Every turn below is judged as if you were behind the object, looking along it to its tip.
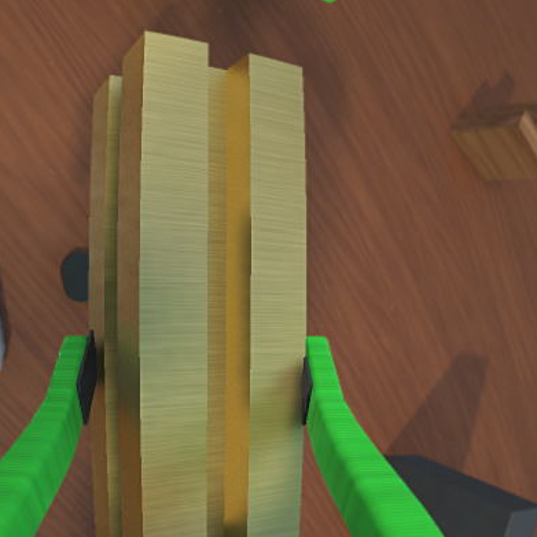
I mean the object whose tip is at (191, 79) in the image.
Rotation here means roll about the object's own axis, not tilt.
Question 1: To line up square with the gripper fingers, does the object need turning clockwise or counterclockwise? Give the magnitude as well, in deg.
26 deg counterclockwise
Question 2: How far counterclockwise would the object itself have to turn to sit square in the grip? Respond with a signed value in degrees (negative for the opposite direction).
26
